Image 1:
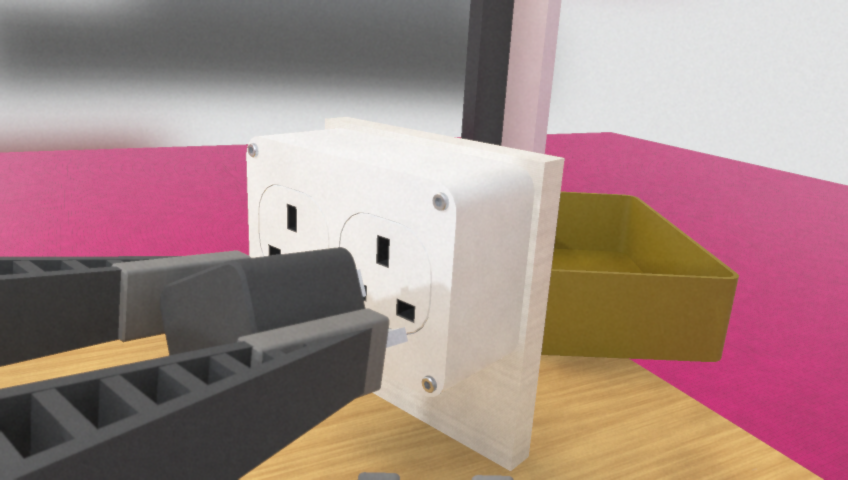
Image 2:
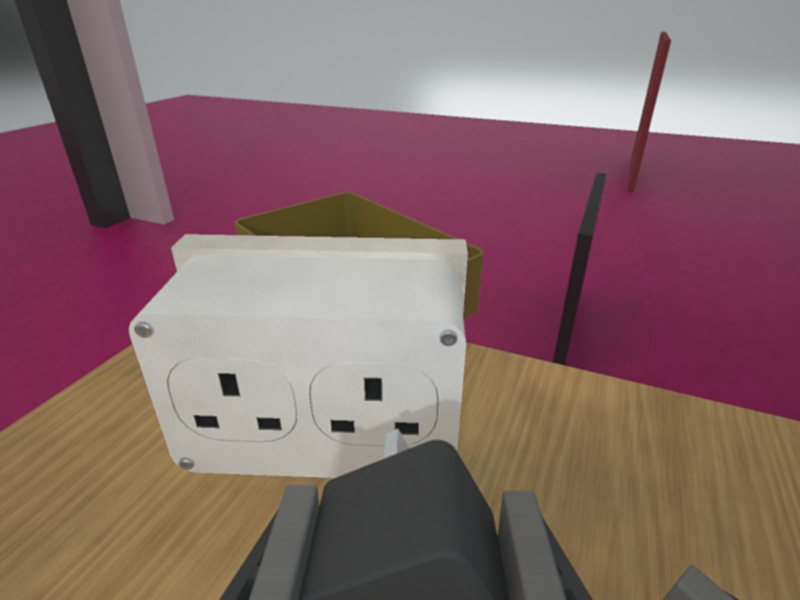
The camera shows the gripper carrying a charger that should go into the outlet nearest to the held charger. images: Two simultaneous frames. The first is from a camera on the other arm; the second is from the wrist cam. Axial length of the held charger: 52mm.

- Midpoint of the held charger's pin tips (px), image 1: [365, 308]
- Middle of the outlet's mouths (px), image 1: [382, 273]
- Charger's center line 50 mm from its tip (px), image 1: [213, 343]
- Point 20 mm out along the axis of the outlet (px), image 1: [334, 288]
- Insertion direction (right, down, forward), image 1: [0.67, -0.19, 0.72]
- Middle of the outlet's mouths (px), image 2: [373, 406]
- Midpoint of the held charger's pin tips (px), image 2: [409, 458]
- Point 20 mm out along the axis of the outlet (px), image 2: [367, 453]
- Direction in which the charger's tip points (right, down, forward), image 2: [0.02, -0.40, 0.92]
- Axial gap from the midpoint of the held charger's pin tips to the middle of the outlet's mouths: 19.0 mm
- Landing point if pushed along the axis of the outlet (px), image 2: [411, 413]
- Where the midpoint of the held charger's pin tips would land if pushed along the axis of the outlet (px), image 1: [409, 291]

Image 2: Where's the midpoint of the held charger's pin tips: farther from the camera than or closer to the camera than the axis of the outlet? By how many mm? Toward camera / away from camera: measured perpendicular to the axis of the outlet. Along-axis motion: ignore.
Farther, 1.6 mm

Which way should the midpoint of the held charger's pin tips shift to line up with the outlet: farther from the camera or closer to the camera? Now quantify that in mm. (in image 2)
Closer, 1.6 mm

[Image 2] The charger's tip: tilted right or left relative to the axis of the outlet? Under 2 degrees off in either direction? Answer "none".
none

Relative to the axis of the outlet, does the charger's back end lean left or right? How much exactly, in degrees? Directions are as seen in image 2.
Right, 0.8 degrees

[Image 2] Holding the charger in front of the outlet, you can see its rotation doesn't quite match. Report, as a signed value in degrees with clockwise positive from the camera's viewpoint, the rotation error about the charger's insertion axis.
-27.5 degrees

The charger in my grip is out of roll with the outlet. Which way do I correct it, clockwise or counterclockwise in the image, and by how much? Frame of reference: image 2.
Clockwise, by 27.5°.

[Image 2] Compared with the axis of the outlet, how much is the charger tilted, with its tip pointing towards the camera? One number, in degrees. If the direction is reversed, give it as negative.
-7.5

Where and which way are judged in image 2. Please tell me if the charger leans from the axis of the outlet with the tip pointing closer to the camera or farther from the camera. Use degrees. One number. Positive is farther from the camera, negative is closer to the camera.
7.5

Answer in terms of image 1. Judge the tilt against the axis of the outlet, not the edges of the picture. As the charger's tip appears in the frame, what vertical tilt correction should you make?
Tip tilted up

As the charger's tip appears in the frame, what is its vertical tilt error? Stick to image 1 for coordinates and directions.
Tip tilted down
